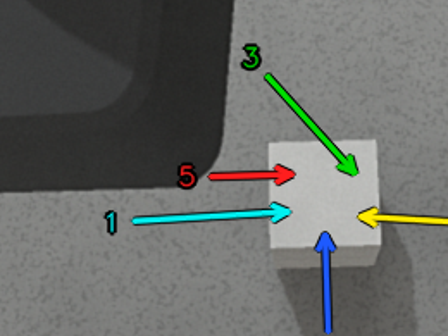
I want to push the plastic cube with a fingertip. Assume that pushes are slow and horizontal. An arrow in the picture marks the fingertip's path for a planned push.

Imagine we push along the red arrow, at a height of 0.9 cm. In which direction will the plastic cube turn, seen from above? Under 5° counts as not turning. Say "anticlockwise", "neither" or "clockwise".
clockwise
